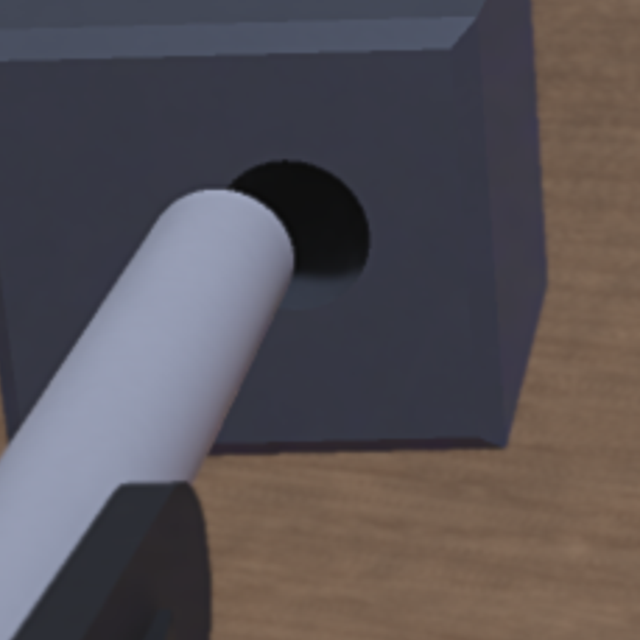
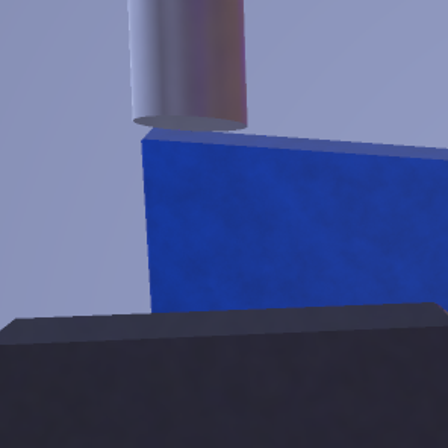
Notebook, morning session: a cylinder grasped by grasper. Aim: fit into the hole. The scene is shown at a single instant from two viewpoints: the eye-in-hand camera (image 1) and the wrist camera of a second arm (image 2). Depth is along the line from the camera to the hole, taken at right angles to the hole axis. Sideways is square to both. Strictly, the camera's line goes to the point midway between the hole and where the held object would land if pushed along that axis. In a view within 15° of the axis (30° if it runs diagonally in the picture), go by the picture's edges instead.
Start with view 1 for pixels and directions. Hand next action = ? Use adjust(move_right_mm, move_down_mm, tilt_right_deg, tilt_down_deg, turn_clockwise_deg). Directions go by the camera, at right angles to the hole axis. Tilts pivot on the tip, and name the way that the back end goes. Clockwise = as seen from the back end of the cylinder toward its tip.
adjust(1.0, 3.3, 0, -2, 0)
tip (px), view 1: (221, 257)
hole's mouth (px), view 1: (291, 235)
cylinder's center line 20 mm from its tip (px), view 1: (129, 418)
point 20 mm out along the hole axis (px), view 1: (217, 360)
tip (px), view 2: (191, 123)
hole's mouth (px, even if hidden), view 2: (256, 311)
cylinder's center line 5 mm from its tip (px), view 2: (188, 51)
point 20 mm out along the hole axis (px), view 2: (234, 31)
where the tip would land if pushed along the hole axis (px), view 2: (206, 313)
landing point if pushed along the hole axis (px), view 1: (270, 182)
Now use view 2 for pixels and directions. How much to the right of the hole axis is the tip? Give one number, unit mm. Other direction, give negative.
-3.4
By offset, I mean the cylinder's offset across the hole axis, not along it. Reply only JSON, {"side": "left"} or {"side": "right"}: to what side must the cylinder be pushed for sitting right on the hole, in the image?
{"side": "right"}
